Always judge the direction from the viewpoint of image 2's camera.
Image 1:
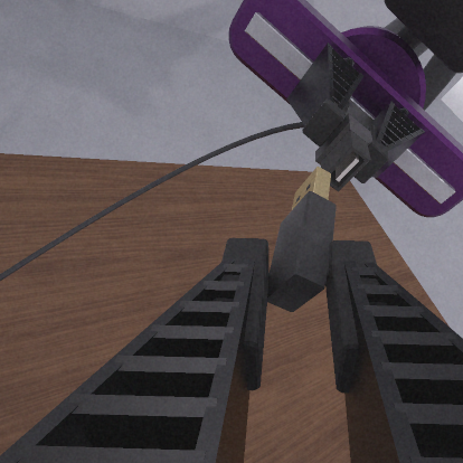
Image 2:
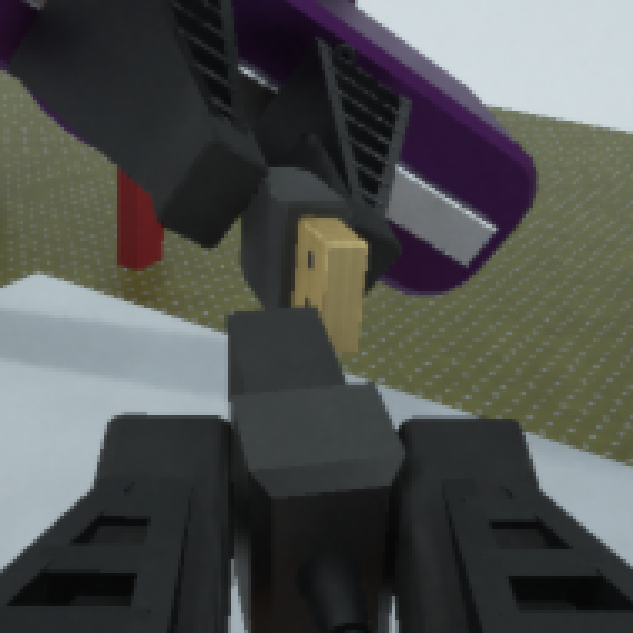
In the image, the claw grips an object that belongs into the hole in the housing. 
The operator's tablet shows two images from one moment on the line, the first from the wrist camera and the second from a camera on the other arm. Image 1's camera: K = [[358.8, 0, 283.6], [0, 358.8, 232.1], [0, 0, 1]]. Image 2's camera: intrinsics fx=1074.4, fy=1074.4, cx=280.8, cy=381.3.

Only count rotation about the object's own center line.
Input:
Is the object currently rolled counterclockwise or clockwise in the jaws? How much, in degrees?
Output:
Counterclockwise, 28.5°
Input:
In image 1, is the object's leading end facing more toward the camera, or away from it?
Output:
Away
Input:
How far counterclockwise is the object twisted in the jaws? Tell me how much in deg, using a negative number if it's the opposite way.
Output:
28.5
